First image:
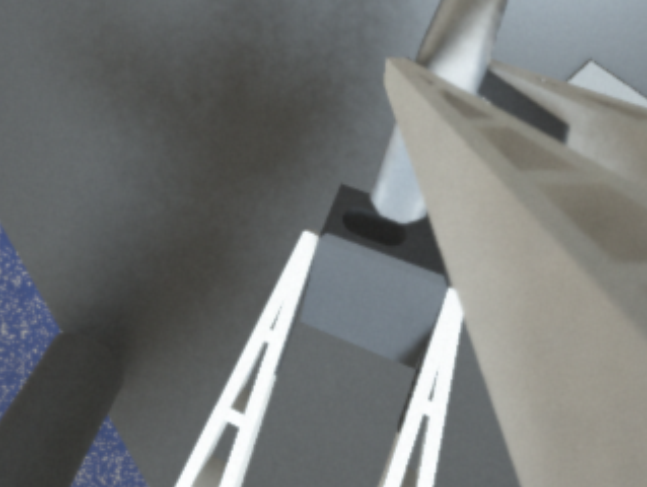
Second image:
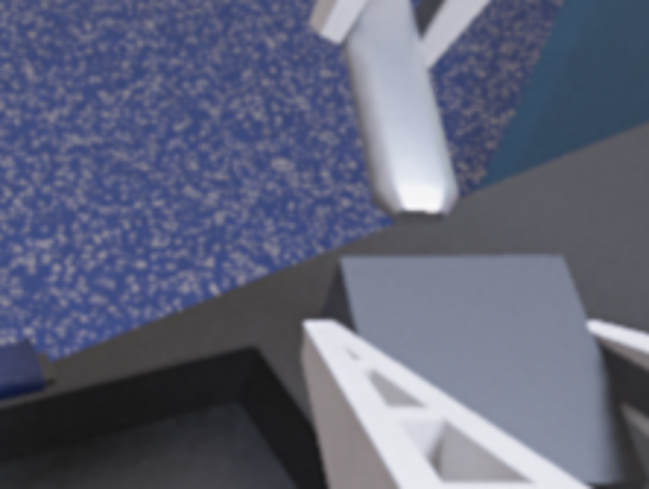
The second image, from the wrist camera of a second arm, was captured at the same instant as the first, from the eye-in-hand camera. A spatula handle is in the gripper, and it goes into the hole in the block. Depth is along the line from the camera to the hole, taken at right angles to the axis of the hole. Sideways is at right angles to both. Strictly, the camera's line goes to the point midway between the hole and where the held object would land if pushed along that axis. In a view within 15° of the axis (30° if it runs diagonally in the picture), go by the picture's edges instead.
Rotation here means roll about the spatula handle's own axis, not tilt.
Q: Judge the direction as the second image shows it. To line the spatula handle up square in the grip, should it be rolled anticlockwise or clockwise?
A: clockwise
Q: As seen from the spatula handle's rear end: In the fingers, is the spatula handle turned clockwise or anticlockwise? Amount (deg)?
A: clockwise, 24.9 degrees
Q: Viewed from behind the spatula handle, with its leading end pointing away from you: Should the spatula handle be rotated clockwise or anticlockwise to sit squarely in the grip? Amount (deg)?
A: anticlockwise, 24.9 degrees
